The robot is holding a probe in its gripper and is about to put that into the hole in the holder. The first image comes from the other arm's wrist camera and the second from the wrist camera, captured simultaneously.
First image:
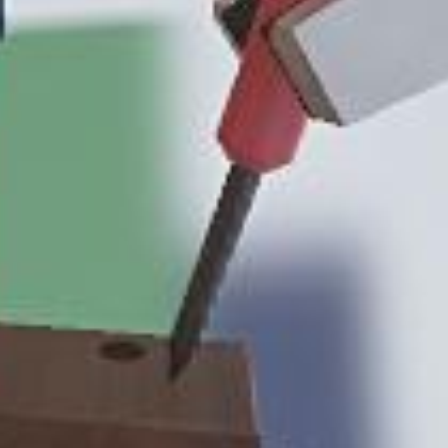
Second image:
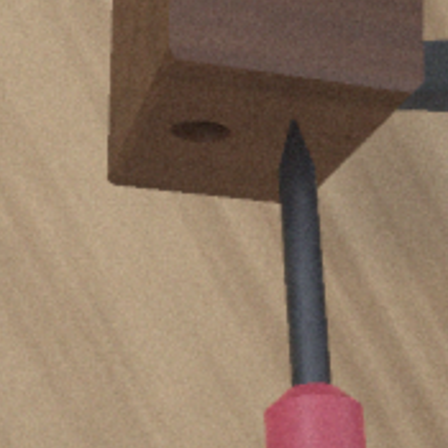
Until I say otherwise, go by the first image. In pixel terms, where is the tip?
(170, 382)
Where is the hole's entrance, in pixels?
(121, 351)
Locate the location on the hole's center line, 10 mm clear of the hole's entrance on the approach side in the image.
(126, 285)
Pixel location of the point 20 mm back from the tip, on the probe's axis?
(218, 248)
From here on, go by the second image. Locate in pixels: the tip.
(293, 121)
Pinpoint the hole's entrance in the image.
(200, 131)
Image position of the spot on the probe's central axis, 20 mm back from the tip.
(304, 288)
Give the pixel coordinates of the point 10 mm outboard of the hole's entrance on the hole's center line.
(198, 218)
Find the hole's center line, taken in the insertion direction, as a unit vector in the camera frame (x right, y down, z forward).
[0.01, -0.99, 0.12]
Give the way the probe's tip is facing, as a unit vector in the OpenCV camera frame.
[-0.07, -0.95, 0.32]
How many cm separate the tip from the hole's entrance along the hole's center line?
0.02 cm
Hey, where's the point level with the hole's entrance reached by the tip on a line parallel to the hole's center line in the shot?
(293, 119)
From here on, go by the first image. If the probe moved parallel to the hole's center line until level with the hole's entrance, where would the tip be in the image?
(170, 383)
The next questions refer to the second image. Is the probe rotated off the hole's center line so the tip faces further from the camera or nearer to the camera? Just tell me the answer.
further
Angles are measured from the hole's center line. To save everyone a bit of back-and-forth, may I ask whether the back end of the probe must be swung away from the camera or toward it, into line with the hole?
Away
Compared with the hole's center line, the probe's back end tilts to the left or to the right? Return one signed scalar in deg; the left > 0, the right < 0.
-4
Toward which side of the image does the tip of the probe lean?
Left
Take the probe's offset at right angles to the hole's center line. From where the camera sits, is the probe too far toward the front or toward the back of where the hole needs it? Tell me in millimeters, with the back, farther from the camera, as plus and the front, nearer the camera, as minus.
-4.7 mm
